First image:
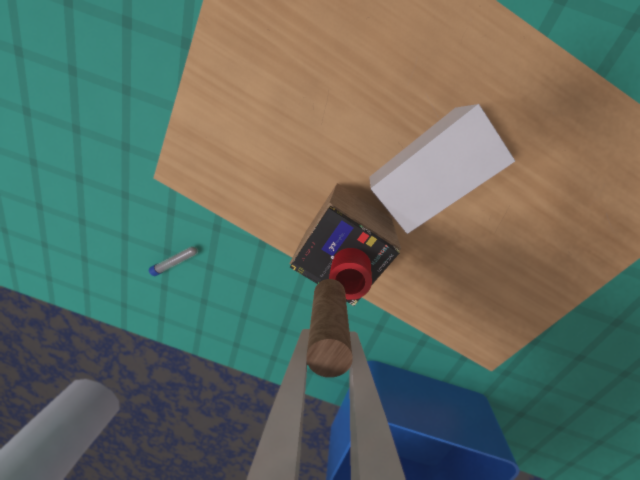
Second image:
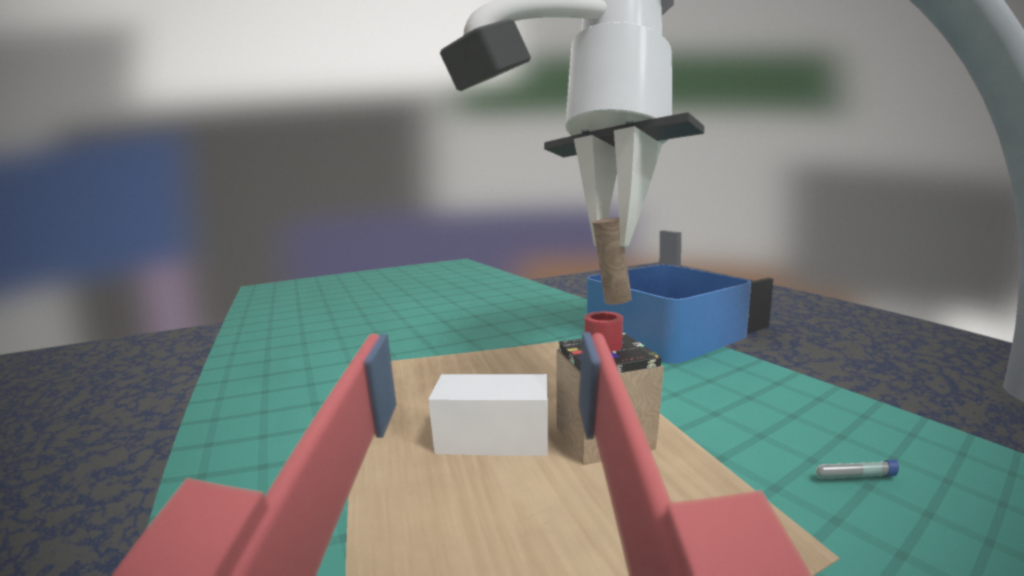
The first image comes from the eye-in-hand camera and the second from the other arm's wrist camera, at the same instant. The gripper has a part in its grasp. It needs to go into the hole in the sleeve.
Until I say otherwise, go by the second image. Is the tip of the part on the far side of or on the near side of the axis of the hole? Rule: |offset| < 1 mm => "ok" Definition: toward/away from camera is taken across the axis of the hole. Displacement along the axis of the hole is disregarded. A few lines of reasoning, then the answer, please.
The second image: tip at [618, 300], hole at [603, 316]
The first image: tip at [329, 293], hole at [350, 281]
Let g be the gap along the axis, d the offset away from the second image's camera, and s the offset to the right in the second image
s ≈ 8.9 mm
In the second image it looks 10.3 mm out along the axis: 0.96 g + 0.28 d = 10.3
In the first image it looks -10.4 mm across the axis (right is positive): 0.56 d - 0.83 s = -10.4
Solving: g = 12.3 mm, d = -5.4 mm
=> Near side
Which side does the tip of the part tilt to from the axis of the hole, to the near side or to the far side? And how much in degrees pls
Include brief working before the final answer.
If it were straight, the part would be seen about 76° from end-on
It's seen about 74° from end-on
Its back end leans 76 - 74 = 2° to the near side, so its tip points to the far side
=> Far side, 2°
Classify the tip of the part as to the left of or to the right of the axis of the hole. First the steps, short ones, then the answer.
Tip at [618, 300], hole at [603, 316]
Gap along the axis ≈ 12.4 mm
Pushed straight in, it lands at [617, 319]
Its miss has a component of 14.1 px right
Scale that way ≈ 1.58 px/mm
Offset = 14.1 / 1.58 = 8.9 mm
=> Right
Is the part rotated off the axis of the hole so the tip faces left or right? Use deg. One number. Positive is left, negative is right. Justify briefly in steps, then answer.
Tip at [618, 300]
30 mm back along its center line: [611, 252]
If it were straight, that would be at [618, 251]
The difference has a component of 7.4 px left
At about 1.65 px/mm, that's 7.4 / 1.65 = 4.5 mm
Its back end leans asin(4.5 / 30) = 9° that way, so its tip points right
=> -9
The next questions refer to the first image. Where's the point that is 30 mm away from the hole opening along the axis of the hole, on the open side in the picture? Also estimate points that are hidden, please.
[347, 315]
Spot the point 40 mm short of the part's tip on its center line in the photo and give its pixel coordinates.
[329, 341]
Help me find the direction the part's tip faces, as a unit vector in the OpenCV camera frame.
[0.04, -0.29, 0.96]
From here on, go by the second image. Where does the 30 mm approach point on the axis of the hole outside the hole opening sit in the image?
[604, 270]
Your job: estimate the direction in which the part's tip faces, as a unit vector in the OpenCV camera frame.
[0.19, 0.96, 0.22]
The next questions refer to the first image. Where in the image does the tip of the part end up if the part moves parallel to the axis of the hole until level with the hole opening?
[331, 281]
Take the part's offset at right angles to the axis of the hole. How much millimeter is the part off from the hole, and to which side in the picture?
10.4 mm to the left
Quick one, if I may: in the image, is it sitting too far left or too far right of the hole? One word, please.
left
